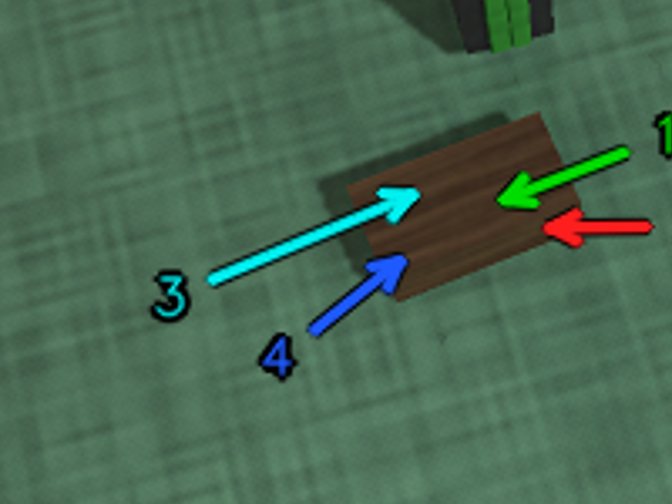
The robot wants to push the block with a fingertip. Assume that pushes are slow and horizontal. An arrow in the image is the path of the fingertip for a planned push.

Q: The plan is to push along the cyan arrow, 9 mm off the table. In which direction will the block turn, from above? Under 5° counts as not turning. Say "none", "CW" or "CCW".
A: CW
